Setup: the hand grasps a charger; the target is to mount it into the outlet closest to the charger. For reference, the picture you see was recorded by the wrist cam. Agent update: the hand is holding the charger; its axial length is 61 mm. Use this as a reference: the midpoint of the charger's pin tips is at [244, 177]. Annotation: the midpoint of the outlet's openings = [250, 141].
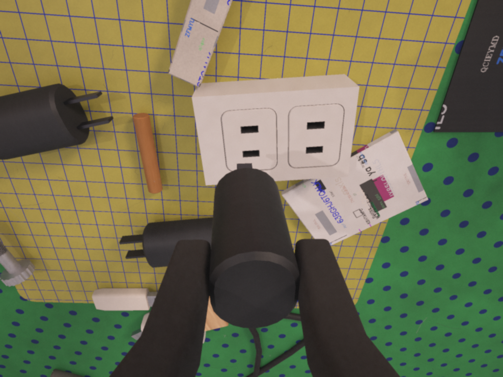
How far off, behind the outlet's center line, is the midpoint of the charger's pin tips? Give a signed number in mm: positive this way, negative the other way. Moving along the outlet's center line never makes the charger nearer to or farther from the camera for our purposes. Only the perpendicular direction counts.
5.3

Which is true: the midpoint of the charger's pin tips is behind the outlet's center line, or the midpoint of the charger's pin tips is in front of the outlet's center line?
behind

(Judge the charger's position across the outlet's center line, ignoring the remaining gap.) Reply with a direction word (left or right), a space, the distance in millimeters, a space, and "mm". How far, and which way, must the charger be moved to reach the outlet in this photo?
right 3.0 mm

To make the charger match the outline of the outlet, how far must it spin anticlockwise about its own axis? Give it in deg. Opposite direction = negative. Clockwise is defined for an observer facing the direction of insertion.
3

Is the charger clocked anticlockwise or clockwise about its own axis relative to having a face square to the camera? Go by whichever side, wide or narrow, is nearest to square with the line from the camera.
clockwise

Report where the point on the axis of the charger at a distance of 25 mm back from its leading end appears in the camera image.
[247, 213]

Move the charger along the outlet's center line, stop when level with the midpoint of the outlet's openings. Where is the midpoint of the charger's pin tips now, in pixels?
[244, 151]
